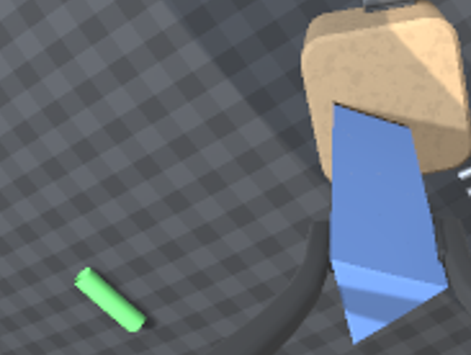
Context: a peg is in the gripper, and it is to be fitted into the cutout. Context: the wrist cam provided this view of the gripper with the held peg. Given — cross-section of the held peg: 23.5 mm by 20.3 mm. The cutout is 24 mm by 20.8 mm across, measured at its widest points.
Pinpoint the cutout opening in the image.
(363, 134)
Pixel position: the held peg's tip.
(363, 135)
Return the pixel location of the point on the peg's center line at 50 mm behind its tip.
(372, 233)
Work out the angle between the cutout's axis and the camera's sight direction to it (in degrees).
21°
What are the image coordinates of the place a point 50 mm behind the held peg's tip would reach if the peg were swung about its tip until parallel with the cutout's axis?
(372, 216)
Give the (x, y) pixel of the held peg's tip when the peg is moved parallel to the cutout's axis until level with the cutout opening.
(363, 134)
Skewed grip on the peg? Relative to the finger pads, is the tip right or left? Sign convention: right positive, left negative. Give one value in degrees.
-3
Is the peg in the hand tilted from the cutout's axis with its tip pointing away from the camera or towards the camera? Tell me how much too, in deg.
towards, 5°
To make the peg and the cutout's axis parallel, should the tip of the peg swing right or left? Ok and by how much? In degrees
left, 1°
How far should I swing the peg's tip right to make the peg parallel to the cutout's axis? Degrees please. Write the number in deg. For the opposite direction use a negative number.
-1
